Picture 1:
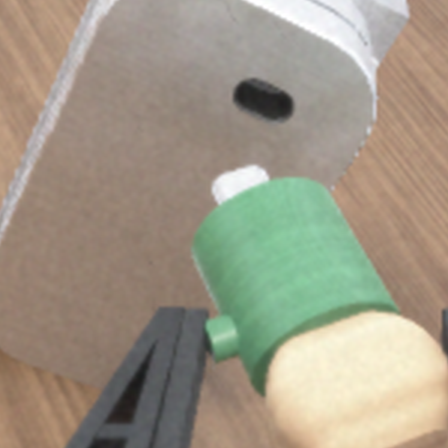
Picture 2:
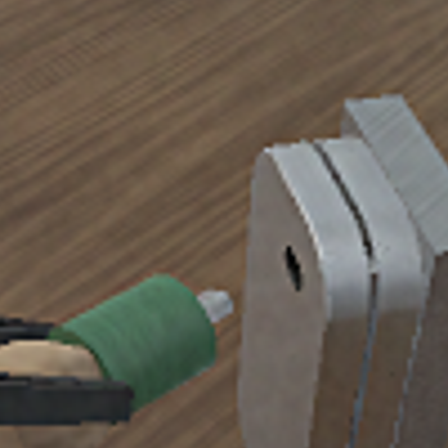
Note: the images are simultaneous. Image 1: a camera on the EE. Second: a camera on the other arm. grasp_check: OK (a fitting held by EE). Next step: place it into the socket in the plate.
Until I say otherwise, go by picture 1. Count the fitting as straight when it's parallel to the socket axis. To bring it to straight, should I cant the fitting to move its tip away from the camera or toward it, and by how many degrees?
Tip away from the camera, 10.9°
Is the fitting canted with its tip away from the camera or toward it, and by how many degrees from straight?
Tip toward the camera, 10.9°
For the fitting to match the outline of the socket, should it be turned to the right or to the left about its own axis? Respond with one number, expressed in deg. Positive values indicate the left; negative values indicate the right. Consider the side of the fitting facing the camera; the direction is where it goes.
-29.9
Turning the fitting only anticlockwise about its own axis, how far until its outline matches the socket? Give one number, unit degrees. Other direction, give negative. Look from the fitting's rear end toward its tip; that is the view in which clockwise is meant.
-29.9
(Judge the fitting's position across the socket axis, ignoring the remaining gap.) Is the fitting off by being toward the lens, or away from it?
Away from the lens, 4 mm.
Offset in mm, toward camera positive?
-4 mm
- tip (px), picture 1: (237,180)
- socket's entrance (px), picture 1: (263,101)
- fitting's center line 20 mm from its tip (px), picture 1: (306,310)
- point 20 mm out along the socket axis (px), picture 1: (260,199)
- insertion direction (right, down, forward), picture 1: [-0.01, -0.65, 0.76]
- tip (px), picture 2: (219,301)
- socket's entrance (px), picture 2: (293,268)
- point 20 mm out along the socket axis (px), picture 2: (162,288)
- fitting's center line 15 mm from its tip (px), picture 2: (141,345)
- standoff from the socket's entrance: 11 mm
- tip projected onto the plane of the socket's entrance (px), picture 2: (289,290)
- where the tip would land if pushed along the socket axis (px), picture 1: (241,129)
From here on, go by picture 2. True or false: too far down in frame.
True
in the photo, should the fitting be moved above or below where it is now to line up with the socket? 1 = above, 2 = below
1
